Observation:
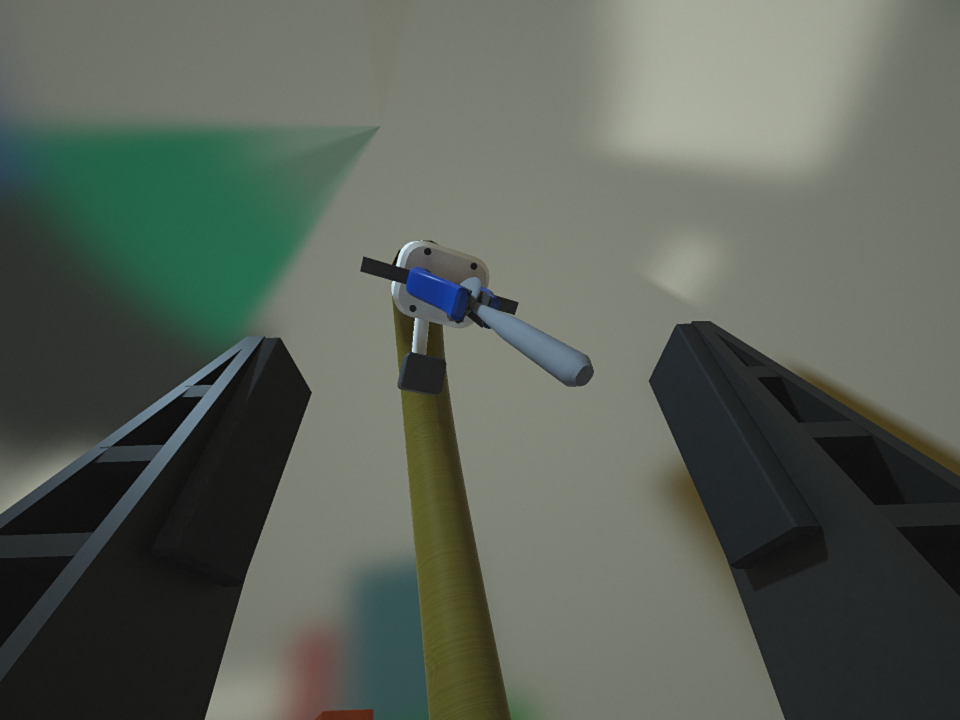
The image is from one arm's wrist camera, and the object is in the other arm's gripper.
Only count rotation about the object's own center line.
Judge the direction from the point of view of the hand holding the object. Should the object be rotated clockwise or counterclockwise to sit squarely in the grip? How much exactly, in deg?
clockwise, 18°
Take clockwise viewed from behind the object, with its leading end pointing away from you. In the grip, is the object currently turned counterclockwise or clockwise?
counterclockwise
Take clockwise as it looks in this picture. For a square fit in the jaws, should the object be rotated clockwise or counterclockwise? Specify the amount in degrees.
counterclockwise, 18°
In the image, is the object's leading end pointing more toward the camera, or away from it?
toward
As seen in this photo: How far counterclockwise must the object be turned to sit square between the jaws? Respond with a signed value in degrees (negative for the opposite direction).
18
